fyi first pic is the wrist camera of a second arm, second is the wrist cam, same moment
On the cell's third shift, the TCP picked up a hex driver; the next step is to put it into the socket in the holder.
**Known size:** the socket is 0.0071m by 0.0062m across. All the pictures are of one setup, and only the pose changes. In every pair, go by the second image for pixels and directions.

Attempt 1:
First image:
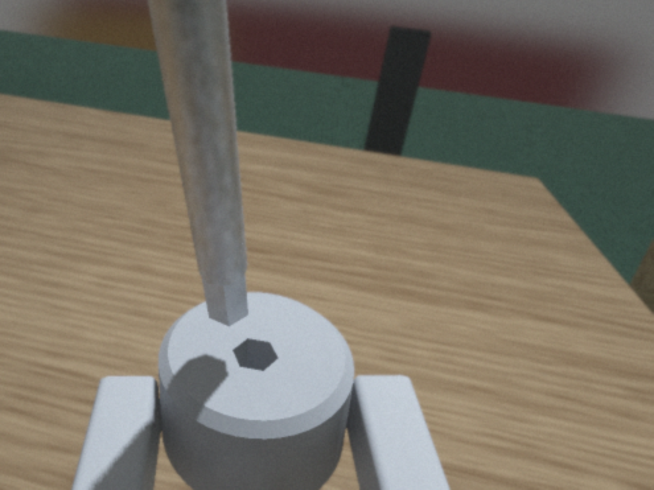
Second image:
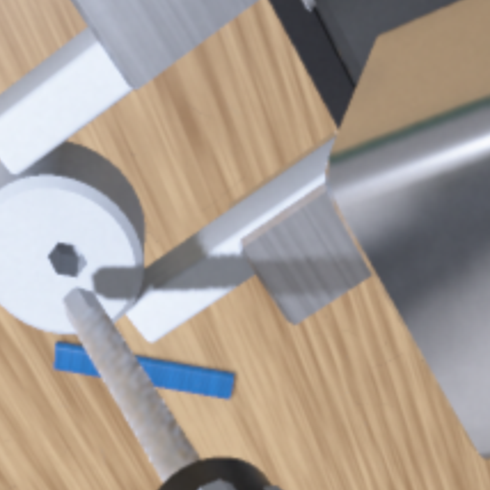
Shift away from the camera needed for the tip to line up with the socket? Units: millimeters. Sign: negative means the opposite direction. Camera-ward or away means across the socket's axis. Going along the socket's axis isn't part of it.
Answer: -3
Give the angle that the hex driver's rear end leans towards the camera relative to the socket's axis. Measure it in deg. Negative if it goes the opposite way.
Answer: 10
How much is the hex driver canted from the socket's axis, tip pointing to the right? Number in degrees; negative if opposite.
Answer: -16
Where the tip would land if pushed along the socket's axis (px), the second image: [81, 279]
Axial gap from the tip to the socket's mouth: 8 mm

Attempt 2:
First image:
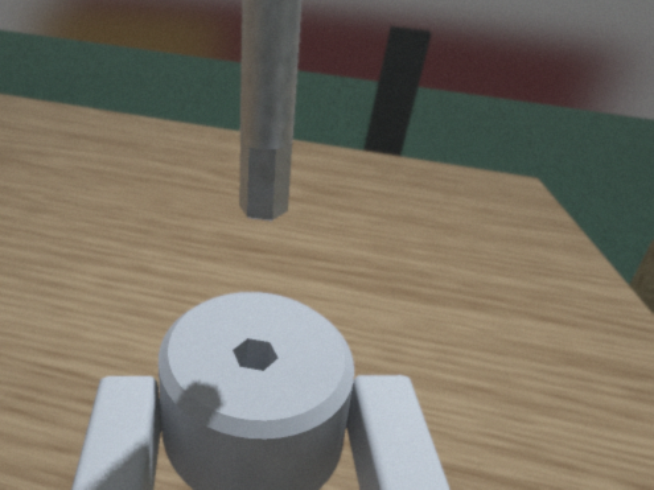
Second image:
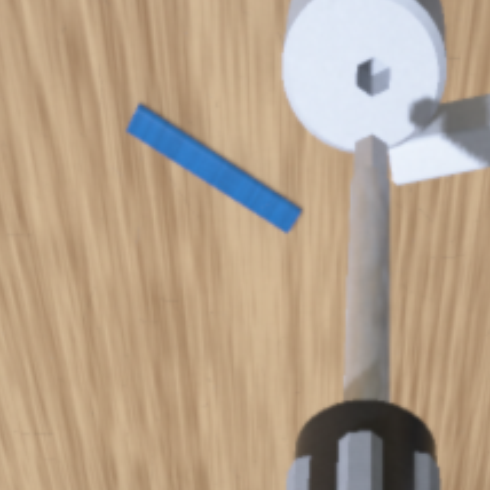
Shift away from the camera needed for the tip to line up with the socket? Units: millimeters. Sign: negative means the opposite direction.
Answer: 0
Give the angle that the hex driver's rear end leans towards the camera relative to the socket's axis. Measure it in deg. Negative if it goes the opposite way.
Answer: 0
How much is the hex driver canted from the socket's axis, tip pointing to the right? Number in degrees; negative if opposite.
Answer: 0
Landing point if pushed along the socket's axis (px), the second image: [373, 76]
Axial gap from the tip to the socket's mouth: 25 mm
